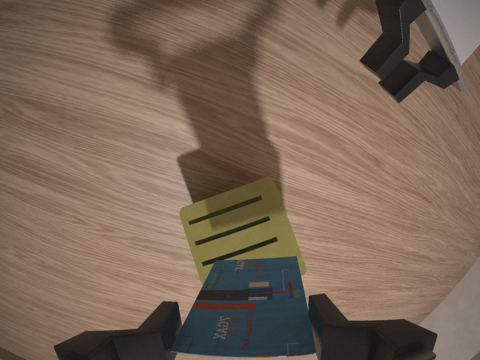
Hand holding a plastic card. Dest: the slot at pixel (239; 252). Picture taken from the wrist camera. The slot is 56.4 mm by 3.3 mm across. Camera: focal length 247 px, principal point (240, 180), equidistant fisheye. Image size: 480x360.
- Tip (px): (255, 259)
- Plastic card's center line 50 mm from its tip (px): (249, 302)
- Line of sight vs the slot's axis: 6°
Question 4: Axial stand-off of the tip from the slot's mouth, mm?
Hard to tell when looking along the axis: about 5 to 24 mm. A side view would help.
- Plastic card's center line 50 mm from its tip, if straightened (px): (253, 268)
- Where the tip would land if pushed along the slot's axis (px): (255, 258)
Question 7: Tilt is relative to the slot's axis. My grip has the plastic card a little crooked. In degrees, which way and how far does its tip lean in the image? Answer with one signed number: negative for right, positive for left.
-3°
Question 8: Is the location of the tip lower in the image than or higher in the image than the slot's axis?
Lower
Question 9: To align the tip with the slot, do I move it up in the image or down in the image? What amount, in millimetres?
Up, 4.1 mm
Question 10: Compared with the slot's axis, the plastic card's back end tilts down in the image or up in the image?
Down
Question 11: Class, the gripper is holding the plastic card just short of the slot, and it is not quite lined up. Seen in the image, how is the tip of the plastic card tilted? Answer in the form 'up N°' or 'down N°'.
up 20°
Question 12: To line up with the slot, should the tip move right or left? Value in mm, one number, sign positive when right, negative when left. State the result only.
-11.6
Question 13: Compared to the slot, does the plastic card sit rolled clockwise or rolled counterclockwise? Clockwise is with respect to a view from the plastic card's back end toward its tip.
Clockwise
